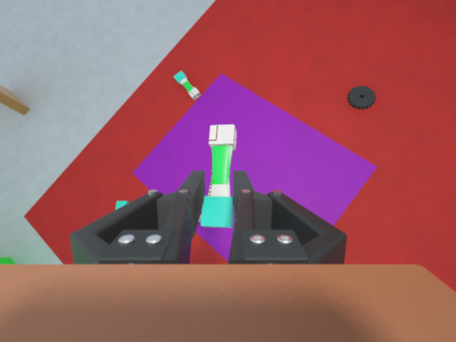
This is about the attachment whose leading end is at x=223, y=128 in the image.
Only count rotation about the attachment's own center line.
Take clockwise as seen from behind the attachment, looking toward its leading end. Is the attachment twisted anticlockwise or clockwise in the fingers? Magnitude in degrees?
11° anticlockwise
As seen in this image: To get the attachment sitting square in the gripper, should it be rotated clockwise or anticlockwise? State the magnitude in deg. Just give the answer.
11° clockwise
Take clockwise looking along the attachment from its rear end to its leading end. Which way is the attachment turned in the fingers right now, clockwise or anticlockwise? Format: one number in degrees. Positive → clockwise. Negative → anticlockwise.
-11
